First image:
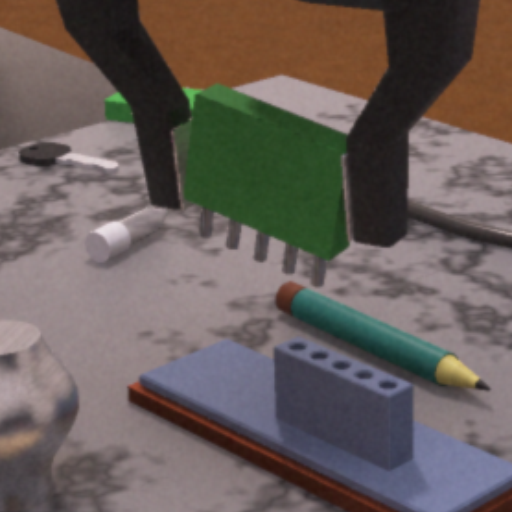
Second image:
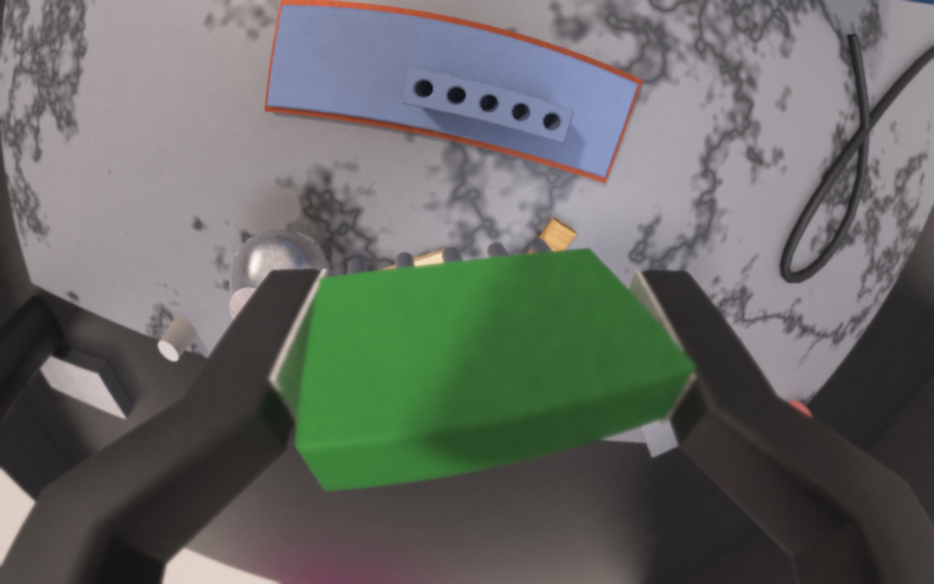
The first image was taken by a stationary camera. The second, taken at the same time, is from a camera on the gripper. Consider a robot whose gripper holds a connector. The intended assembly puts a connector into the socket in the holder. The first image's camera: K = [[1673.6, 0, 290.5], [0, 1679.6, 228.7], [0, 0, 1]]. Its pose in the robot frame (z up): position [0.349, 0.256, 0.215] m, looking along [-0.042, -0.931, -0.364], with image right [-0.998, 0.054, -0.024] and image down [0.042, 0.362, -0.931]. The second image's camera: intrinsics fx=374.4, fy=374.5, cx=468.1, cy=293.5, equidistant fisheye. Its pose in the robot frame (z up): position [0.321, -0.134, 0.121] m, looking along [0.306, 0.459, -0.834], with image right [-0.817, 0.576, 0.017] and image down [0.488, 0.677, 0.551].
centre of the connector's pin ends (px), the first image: (259, 258)
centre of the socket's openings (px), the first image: (341, 364)
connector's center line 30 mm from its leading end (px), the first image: (275, 145)
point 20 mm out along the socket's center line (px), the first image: (340, 291)
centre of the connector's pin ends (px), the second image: (450, 254)
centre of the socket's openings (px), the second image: (489, 104)
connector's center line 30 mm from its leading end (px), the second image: (500, 387)
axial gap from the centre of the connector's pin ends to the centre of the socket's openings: 35.3 mm
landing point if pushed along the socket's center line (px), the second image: (454, 191)
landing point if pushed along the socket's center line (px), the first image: (264, 392)
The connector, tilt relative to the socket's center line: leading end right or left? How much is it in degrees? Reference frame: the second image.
left, 12°
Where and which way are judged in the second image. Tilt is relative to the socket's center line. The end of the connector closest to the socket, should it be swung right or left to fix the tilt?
It should be swung right.
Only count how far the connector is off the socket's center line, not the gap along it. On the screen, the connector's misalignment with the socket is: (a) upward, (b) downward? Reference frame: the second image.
(b) downward
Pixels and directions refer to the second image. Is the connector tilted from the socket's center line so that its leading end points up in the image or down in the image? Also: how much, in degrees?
up, 2°
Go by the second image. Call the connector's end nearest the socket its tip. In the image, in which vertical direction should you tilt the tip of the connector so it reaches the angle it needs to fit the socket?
Down
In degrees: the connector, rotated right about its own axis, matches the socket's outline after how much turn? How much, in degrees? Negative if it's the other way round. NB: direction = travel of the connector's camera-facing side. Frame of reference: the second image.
14
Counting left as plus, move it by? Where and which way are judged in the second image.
-8.6 mm
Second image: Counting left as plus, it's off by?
8.6 mm
